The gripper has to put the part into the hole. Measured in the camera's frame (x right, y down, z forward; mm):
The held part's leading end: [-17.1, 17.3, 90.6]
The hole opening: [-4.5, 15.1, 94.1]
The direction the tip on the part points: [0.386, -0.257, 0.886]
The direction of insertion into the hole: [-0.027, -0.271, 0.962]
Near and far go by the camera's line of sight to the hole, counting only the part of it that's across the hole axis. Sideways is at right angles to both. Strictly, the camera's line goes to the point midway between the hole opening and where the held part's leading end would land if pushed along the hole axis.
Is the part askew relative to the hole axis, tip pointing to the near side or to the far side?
Near side

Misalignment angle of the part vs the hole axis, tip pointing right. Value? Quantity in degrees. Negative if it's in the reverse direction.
24

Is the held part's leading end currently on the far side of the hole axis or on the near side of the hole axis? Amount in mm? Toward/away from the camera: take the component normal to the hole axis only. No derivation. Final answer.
3.8 mm to the far side

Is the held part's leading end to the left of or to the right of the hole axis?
Left
